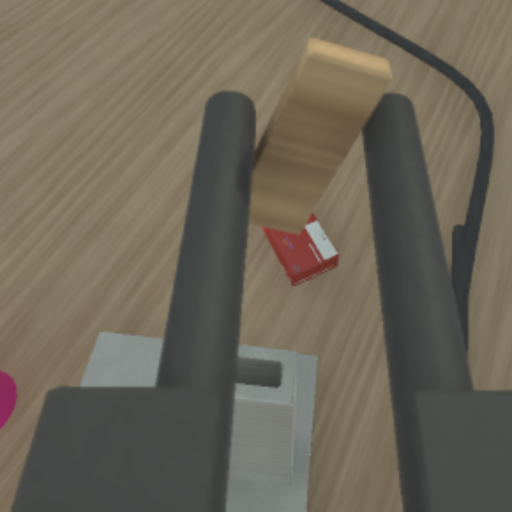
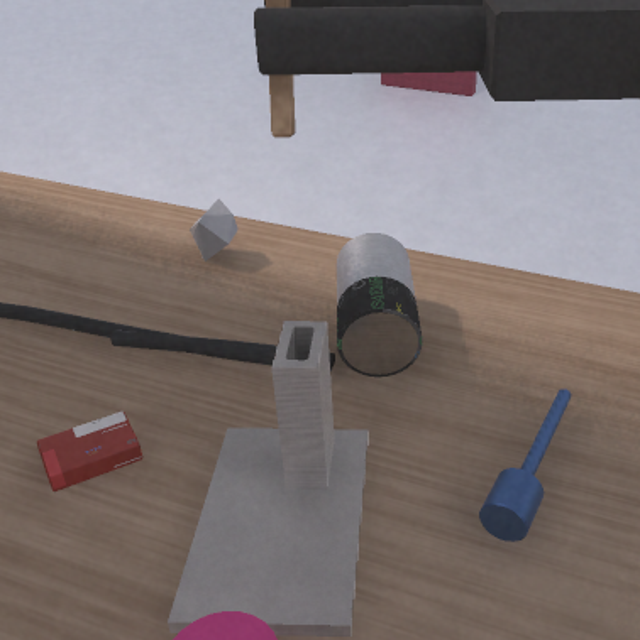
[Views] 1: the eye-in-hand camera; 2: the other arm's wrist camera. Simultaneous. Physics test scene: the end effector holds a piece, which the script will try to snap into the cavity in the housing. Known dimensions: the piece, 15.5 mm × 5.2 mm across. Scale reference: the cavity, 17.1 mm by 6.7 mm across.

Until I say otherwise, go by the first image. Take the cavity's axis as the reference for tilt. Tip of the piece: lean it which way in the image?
Right

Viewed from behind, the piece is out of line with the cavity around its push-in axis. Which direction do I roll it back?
Clockwise

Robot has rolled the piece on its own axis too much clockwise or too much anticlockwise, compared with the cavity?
anticlockwise

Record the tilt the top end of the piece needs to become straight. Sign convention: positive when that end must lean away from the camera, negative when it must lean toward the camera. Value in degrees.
3°

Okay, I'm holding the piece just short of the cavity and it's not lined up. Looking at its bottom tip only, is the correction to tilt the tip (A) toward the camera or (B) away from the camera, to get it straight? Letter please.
A

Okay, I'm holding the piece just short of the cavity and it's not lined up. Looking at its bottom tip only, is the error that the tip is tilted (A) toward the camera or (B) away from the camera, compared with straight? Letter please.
B

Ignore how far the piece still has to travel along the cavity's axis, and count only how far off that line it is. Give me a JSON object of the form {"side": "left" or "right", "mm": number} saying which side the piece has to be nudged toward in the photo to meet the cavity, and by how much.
{"side": "left", "mm": 4.6}
